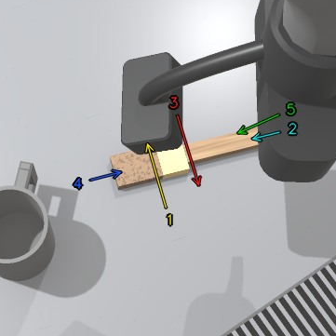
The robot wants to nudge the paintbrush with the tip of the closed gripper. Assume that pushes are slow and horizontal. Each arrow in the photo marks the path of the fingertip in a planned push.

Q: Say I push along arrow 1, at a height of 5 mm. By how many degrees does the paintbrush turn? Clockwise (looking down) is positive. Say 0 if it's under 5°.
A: 32
